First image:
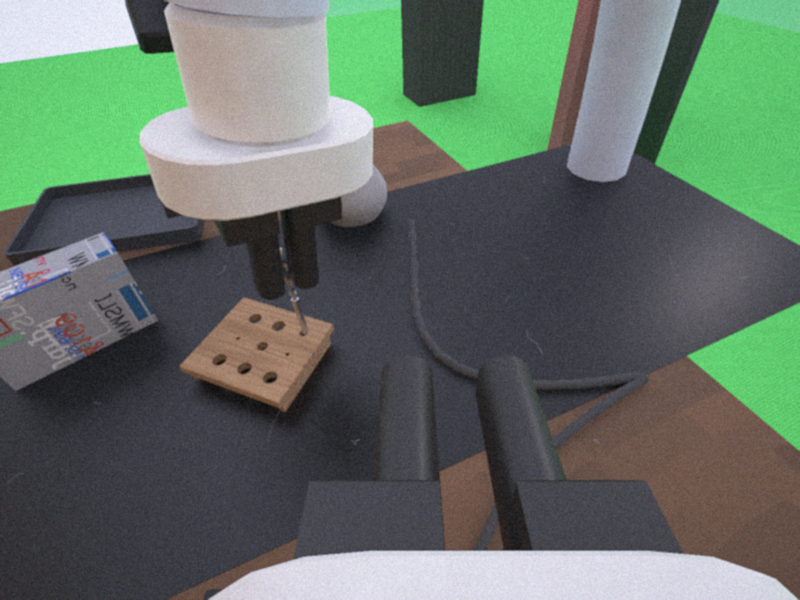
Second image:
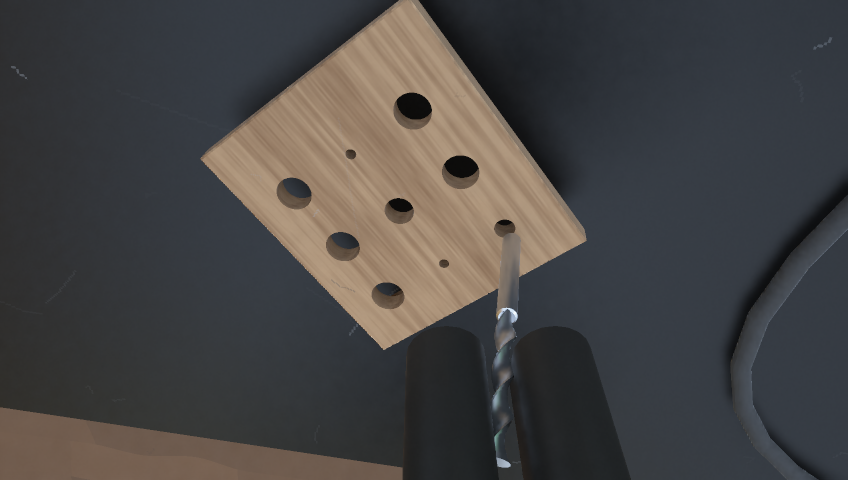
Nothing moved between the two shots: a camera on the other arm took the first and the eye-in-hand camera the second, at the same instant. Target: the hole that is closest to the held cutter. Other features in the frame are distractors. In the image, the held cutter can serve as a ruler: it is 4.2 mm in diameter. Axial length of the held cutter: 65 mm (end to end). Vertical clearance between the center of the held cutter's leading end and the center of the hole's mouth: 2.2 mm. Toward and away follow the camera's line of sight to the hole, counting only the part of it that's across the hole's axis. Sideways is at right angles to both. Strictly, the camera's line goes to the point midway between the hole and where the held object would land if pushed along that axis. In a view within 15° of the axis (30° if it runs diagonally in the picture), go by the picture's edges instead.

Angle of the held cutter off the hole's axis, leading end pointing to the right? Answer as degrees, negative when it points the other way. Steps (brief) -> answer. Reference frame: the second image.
Leading end at (511, 239)
50 mm back along its center line: (501, 393)
If it were straight, that would be at (515, 394)
The difference has a component of 13.2 px to the left
At about 5.97 px/mm, that's 13.2 / 5.97 = 2.2 mm
Its tail end leans asin(2.2 / 50) = 3° that way, so its leading end points to the right
Answer: 3
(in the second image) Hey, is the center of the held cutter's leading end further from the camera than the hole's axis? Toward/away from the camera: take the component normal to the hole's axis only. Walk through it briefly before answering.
The second image: leading end at (511, 239), hole at (504, 228)
The first image: leading end at (305, 331), hole at (302, 333)
Let g be the gap along the axis, d the offset away from the second image's camera, and s the offset to the right in the second image
s ≈ 1.6 mm
In the second image it looks 2.5 mm out along the axis: 0.51 g + 0.86 d - 0.01 s = 2.5
In the first image it looks 0.6 mm out along the axis: 0.68 g - 0.7 d + 0.19 s = 0.6
Solving: g = 2.1 mm, d = 1.7 mm
Answer: Yes
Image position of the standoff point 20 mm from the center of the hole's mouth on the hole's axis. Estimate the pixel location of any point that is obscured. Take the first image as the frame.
(296, 310)
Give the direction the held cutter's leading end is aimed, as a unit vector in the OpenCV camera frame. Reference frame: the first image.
[0.06, 0.69, 0.72]
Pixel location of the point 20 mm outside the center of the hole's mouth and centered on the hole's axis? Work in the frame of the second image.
(505, 277)
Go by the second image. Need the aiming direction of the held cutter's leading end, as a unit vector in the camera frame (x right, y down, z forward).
[0.14, -0.52, 0.84]
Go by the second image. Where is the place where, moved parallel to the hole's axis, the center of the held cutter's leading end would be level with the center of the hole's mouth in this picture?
(511, 234)
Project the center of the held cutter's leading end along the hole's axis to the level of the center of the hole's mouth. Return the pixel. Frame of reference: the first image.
(306, 333)
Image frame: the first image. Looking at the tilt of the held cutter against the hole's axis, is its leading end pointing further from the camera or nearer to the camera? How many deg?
Further, 1 deg
